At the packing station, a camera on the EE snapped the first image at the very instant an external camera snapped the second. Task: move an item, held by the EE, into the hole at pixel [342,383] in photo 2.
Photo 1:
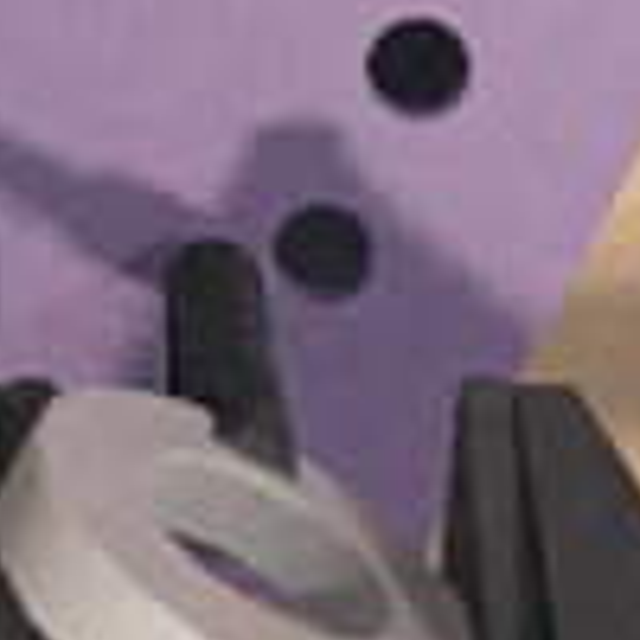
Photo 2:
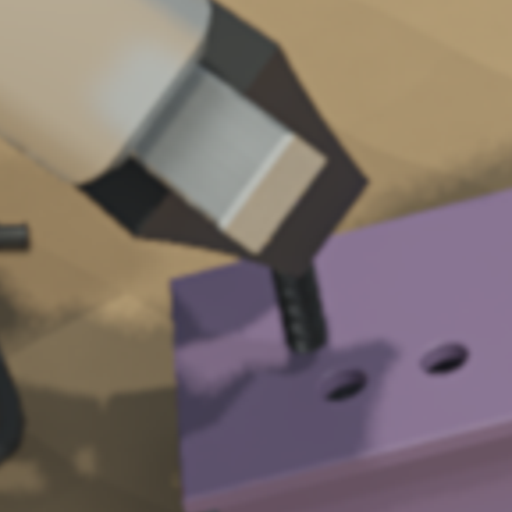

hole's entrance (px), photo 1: [321, 256]
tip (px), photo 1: [212, 283]
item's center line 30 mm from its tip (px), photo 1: [240, 526]
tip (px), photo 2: [307, 340]
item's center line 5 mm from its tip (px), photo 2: [301, 310]
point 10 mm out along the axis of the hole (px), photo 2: [322, 322]
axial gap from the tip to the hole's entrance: 3.6 mm
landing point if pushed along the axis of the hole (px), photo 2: [314, 362]
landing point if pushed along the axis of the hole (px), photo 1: [213, 259]
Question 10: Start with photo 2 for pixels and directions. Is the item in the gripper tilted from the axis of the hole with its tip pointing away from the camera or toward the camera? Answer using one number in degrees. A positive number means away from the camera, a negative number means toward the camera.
+1.9
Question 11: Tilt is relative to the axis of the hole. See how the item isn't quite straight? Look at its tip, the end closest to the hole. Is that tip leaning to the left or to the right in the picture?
Left
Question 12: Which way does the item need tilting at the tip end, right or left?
Right
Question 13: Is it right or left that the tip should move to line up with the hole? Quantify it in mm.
right, 2.5 mm
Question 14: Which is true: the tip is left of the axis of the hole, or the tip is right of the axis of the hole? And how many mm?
left, 2.5 mm
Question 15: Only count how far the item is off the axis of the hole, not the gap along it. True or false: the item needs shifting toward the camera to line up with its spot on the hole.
True
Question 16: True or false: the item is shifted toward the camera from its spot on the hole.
False
